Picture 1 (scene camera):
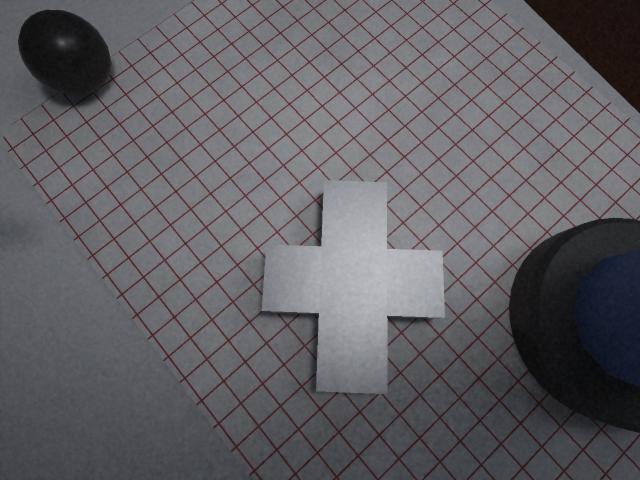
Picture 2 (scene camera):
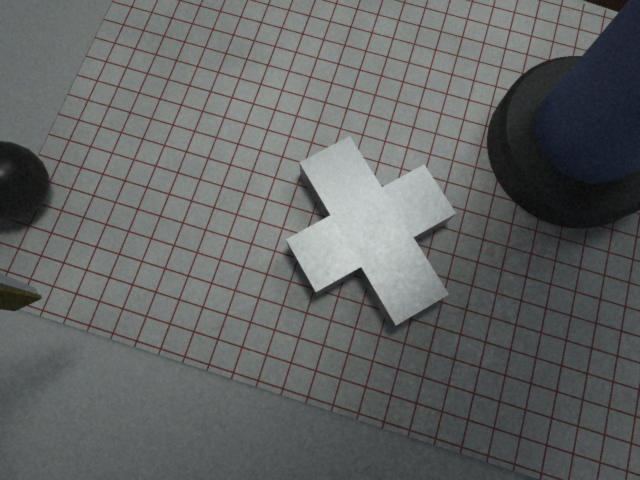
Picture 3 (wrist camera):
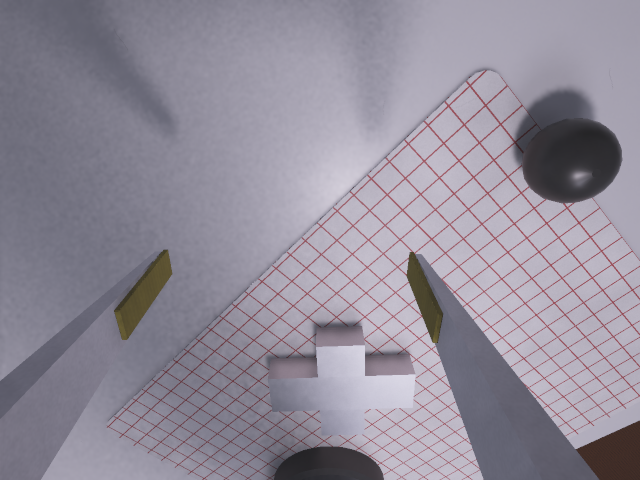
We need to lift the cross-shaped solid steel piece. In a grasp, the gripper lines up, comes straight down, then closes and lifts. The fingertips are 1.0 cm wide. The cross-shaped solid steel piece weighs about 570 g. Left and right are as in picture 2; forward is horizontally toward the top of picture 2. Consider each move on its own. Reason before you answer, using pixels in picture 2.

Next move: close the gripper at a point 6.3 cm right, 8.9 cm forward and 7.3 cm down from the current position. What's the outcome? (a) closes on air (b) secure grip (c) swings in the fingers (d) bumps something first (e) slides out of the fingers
Open fingertips: [253, 149] and [321, 286]
Their height above the table: 0.6 cm
Way in: a finger hits the cross-shaped solid steel piece at [331, 281].
Answer: d

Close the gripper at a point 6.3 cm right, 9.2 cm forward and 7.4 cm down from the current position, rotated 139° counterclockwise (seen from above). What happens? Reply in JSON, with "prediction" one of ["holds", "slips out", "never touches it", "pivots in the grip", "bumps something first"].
Open fingertips: [264, 286] and [308, 140]
Their height above the table: 0.5 cm
Way in: clear.
The fingers overlap it by 1.3 cm from their tips.
They meet a corner or a slope.
That's too steep for friction to hold.
Answer: {"prediction": "slips out"}
